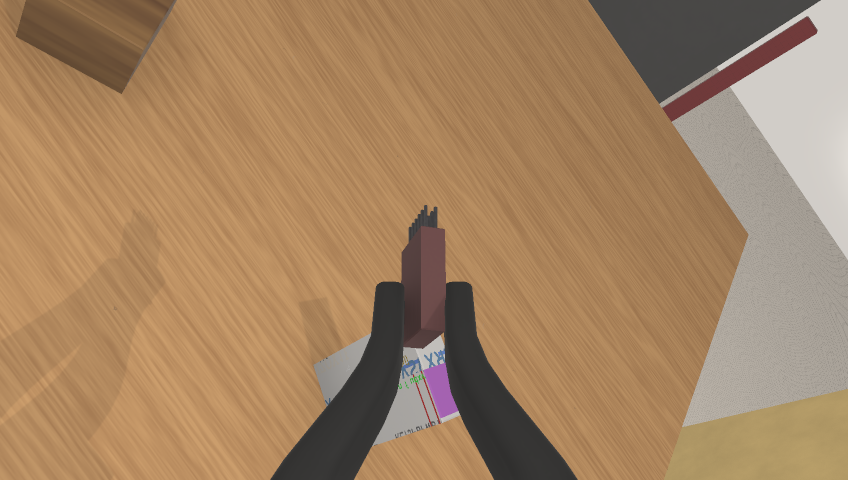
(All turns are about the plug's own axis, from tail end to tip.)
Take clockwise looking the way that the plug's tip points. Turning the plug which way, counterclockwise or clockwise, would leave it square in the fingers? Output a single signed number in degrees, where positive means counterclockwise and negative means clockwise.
18

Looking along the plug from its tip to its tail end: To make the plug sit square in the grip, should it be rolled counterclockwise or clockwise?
clockwise
